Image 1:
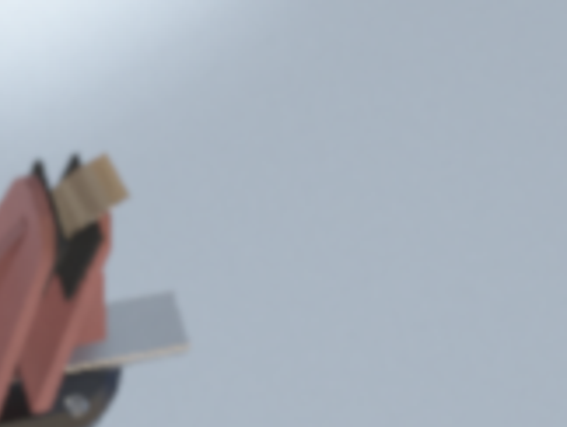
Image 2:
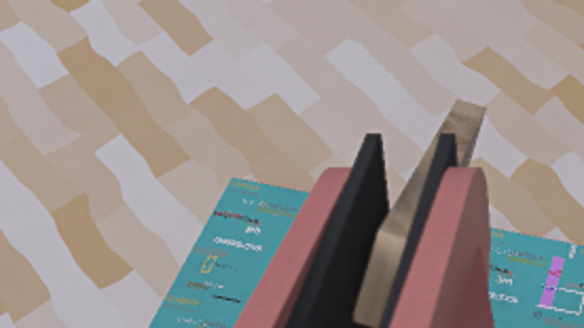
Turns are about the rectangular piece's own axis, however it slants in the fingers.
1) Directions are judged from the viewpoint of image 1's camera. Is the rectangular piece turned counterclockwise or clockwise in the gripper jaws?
counterclockwise
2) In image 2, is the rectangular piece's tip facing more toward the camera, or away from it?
away
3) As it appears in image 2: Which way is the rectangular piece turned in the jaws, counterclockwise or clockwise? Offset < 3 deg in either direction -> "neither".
clockwise
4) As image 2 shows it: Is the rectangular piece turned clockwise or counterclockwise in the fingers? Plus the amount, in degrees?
18 deg clockwise
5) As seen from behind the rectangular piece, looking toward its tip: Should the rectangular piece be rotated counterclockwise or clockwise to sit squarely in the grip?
counterclockwise
